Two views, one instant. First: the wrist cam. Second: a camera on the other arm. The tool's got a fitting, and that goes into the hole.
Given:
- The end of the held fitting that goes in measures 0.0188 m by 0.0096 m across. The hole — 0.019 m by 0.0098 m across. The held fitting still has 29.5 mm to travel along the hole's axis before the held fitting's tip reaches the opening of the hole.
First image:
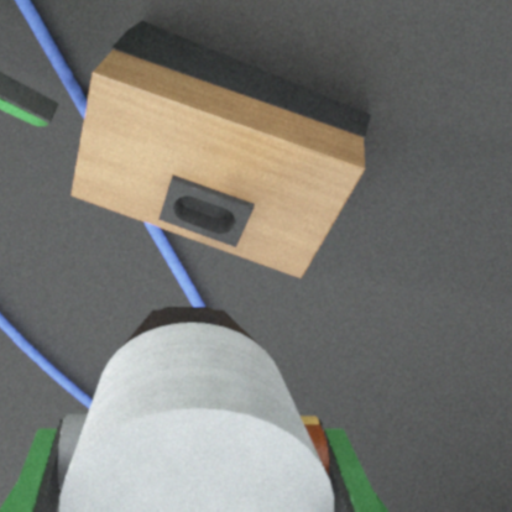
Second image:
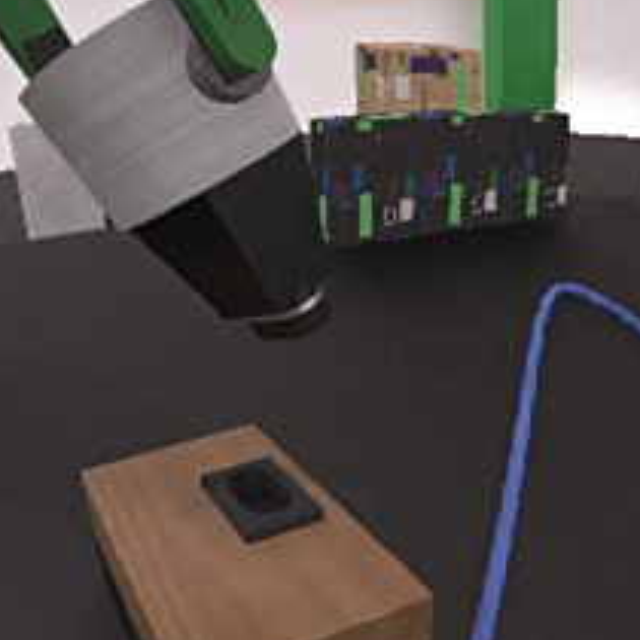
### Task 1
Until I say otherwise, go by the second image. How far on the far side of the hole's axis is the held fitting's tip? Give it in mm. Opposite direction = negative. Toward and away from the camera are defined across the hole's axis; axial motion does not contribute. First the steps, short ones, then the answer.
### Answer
The second image: leading end at [294, 326], hole at [258, 490]
The first image: leading end at [187, 321], hole at [204, 215]
Let g be the gap along the axis, d the offset away from the second image's camera, and s the offset to the right in the second image
s ≈ 10.2 mm
In the second image it looks 30.1 mm out along the axis: 0.87 g + 0.5 d - 0.02 s = 30.1
In the first image it looks 4.6 mm across the axis (right is positive): 0.91 d - 0.41 s = 4.6
Solving: g = 29.3 mm, d = 9.7 mm
Answer: 9.7
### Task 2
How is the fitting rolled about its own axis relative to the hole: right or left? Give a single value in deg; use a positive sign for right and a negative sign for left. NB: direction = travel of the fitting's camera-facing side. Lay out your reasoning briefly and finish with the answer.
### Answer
Across its leading end, its midline runs from [279, 340] to [309, 313]
Matched to the hole, that would run from [275, 339] to [313, 313]
So it's rolled about 17° right
Answer: 17
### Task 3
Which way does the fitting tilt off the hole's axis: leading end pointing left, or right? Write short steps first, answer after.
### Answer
Leading end at [294, 326]
50 mm back along its center line: [157, 97]
If it were straight, that would be at [265, 62]
The difference has a component of 111.0 px left
At about 5.75 px/mm, that's 111.0 / 5.75 = 19.3 mm
Its tail end leans asin(19.3 / 50) = 23° that way, so its leading end points right
Answer: Right
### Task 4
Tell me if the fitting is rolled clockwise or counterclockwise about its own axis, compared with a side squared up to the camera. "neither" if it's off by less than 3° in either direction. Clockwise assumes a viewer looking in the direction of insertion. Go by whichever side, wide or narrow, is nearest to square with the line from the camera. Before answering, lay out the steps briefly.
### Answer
Across its leading end, its midline runs from [279, 340] to [309, 313]
Square to the camera, that would run from [273, 338] to [315, 315]
So it's rolled about 34° counterclockwise
Answer: Counterclockwise
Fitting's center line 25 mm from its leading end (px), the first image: [190, 376]
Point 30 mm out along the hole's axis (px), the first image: [181, 284]
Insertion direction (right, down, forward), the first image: [0.23, -0.58, 0.78]
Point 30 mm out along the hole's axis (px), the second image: [241, 345]
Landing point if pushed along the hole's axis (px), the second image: [306, 462]
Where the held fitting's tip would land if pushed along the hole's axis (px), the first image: [207, 251]
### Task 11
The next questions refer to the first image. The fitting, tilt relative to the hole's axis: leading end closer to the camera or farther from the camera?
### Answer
Farther
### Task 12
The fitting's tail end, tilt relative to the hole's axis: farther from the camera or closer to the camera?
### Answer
Closer
